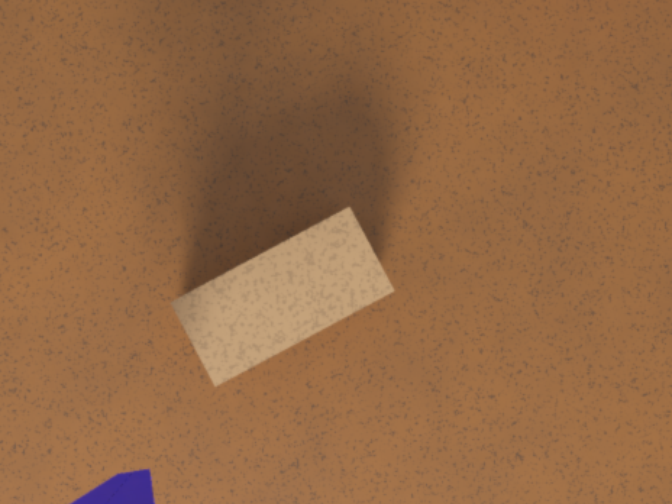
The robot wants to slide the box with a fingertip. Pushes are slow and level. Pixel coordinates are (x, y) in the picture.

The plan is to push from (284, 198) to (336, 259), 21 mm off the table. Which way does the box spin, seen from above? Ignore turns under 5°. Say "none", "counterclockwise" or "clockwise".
clockwise
